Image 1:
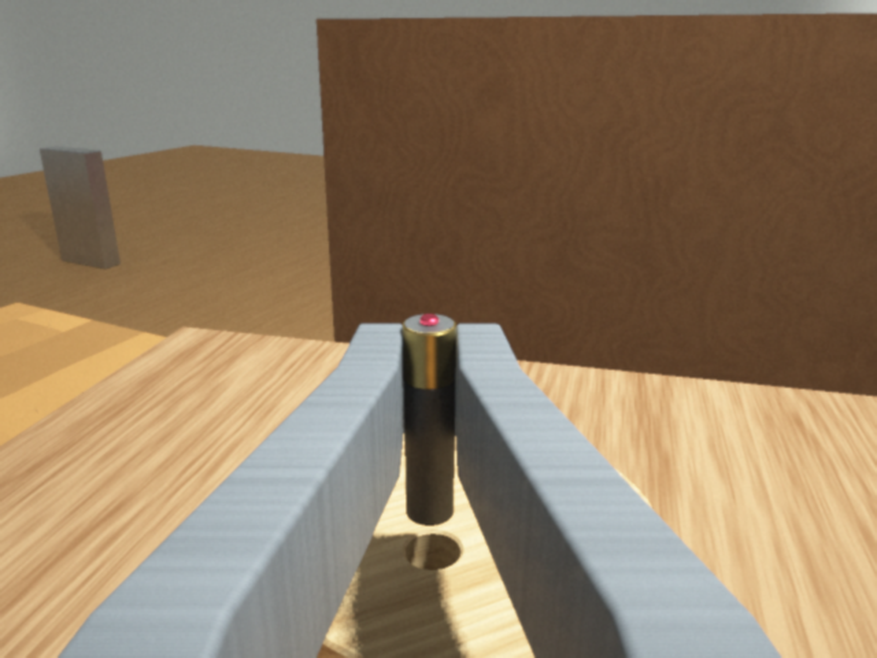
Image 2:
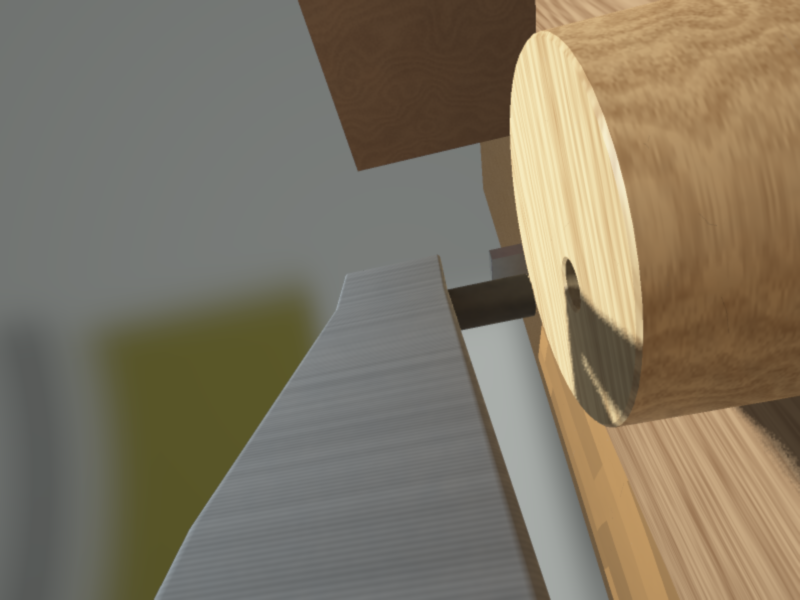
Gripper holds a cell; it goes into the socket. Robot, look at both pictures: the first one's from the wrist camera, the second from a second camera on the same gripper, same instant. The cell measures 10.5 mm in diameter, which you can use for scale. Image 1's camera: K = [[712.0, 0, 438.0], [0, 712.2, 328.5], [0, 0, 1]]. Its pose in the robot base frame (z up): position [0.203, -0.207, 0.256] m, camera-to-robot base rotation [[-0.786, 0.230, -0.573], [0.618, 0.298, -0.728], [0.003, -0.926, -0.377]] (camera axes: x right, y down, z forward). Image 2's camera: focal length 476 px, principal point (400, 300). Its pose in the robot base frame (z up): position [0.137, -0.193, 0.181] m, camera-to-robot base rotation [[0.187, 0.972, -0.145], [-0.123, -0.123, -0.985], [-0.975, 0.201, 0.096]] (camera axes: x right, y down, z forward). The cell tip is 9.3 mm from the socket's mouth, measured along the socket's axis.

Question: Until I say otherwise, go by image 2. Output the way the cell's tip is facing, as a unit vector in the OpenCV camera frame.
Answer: [0.97, -0.20, -0.10]

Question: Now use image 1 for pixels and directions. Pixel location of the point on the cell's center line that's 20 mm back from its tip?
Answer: (429, 431)

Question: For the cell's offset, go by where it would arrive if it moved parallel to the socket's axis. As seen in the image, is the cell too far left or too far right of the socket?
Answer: Too far left

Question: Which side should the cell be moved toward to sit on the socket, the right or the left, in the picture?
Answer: right

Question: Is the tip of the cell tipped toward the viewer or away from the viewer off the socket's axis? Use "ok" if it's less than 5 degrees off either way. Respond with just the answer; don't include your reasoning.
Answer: ok

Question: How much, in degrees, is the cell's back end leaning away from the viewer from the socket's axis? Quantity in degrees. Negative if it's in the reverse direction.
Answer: 0

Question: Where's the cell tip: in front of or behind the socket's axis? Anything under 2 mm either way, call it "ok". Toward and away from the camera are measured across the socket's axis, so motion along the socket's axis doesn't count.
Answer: ok

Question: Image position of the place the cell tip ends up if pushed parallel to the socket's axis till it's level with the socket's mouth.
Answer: (429, 547)

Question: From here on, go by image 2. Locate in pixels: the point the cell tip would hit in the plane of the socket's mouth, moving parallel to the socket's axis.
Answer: (570, 286)

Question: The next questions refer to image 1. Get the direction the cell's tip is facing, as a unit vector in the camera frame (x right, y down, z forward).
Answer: [0.00, 0.93, 0.38]

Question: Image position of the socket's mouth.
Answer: (433, 548)

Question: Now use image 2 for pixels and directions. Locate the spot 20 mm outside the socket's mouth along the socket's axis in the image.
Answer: (486, 301)

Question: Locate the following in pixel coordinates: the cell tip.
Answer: (530, 294)

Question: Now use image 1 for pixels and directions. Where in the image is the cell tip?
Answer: (429, 512)

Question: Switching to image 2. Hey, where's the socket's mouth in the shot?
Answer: (570, 284)

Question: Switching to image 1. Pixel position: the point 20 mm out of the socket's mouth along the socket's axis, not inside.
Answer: (433, 471)

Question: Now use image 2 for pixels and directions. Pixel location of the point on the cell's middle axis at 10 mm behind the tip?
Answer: (489, 302)

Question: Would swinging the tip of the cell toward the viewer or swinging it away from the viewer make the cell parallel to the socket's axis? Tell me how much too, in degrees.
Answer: 0 degrees
